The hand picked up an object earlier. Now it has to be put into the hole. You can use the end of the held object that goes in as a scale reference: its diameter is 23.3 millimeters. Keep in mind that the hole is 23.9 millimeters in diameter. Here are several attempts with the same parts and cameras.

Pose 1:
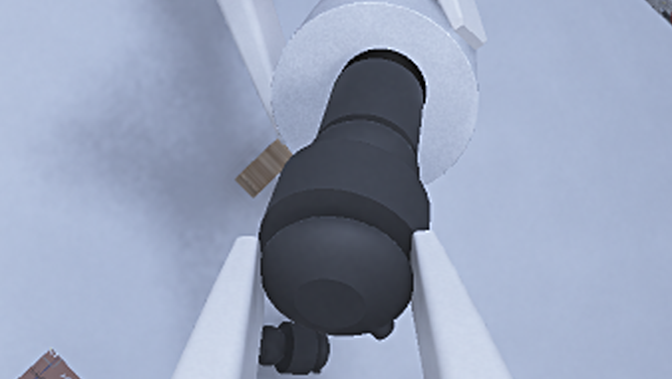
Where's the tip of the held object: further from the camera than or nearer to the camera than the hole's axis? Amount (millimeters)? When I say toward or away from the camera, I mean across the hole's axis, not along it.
nearer, 2 mm
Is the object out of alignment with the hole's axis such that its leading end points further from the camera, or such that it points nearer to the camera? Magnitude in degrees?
nearer, 8.2°
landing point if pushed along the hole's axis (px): (381, 84)

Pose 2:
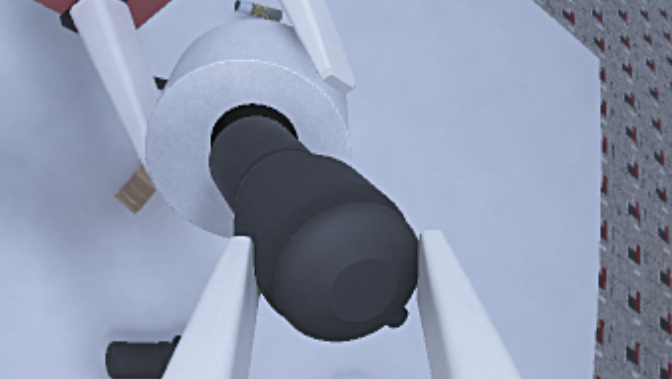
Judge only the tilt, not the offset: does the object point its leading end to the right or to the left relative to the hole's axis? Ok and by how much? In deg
left, 18.4°
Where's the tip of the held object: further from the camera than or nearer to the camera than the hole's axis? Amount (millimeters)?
0 mm
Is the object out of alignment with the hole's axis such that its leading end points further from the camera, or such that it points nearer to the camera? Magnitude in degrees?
further, 12.1°
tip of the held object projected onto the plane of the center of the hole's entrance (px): (254, 143)

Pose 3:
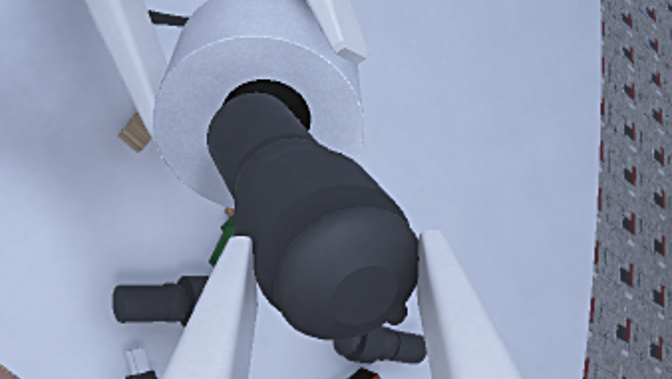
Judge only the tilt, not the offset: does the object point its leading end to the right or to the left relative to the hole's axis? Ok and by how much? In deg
left, 18.9°
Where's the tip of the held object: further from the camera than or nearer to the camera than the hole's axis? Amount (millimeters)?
further, 1 mm
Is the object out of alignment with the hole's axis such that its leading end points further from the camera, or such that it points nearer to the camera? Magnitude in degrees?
further, 11.5°
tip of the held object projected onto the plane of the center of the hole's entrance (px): (252, 120)

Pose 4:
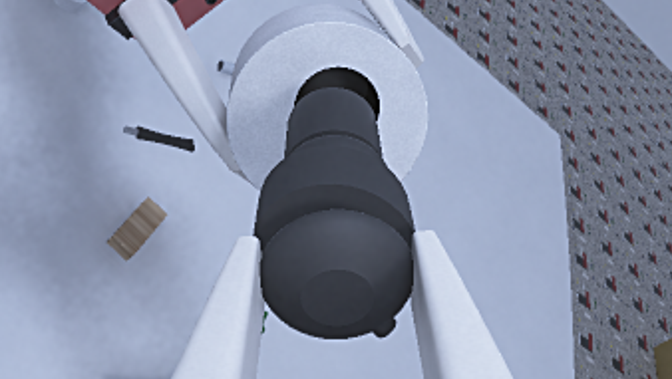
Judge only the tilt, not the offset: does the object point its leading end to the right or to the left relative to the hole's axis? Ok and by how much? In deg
right, 6.5°
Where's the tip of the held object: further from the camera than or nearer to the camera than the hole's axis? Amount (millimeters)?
0 mm
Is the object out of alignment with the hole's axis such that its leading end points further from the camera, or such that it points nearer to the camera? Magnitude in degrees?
nearer, 4.8°
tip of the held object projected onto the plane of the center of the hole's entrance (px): (327, 113)

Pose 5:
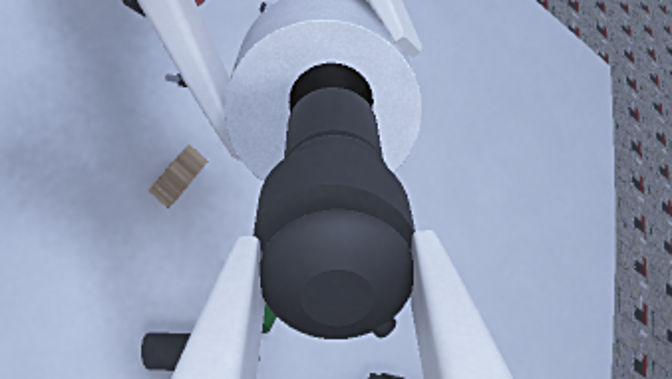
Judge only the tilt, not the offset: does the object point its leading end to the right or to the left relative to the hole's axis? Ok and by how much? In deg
0.0°
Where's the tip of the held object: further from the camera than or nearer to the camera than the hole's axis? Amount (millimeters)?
0 mm
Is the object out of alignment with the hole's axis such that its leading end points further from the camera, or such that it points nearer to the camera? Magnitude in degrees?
0.0°
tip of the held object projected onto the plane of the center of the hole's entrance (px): (331, 101)

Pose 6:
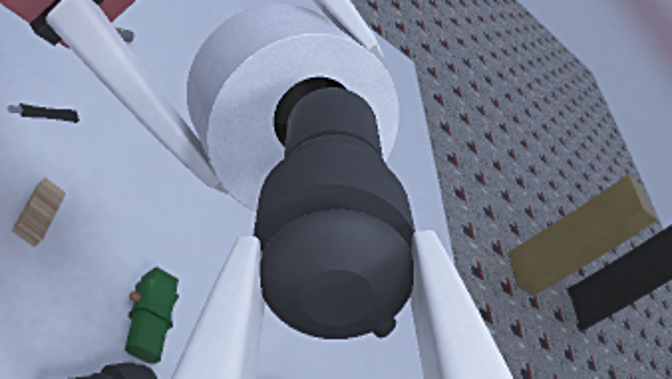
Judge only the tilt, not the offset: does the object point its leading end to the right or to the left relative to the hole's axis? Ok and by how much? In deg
right, 19.0°
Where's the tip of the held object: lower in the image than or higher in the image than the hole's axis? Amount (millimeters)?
higher, 3 mm
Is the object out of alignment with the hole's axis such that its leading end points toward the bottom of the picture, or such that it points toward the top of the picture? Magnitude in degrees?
up, 0.7°
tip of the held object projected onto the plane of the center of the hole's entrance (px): (315, 108)

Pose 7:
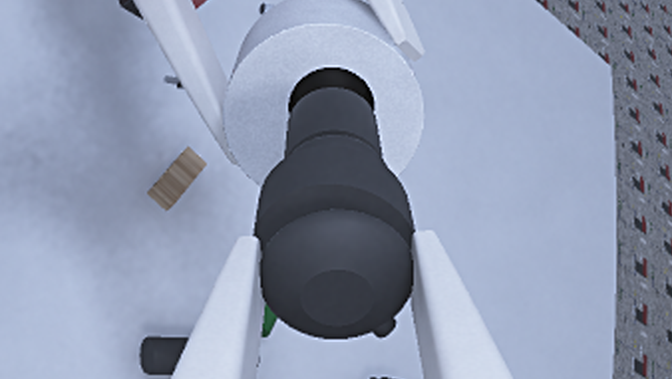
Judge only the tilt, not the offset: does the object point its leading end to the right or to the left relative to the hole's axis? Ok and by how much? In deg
0.0°
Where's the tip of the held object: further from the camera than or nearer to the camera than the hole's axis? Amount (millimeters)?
0 mm
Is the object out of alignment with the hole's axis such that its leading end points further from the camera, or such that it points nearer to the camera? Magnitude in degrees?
0.0°
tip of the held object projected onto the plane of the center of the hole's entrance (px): (331, 107)

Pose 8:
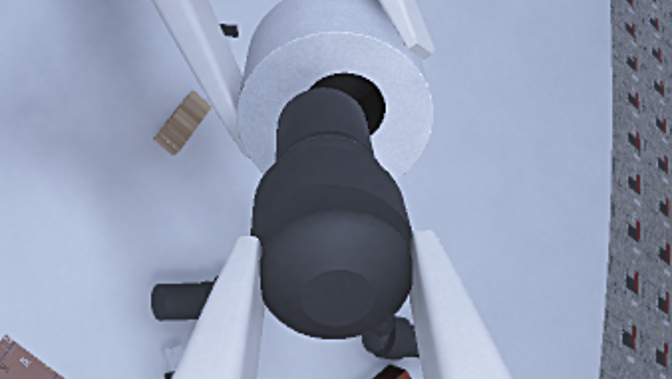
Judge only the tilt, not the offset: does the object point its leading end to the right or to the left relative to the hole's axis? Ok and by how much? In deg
left, 2.2°
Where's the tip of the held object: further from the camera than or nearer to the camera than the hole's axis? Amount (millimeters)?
nearer, 5 mm
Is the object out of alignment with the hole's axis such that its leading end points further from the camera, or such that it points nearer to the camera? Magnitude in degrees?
further, 7.5°
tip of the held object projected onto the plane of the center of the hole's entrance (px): (321, 95)
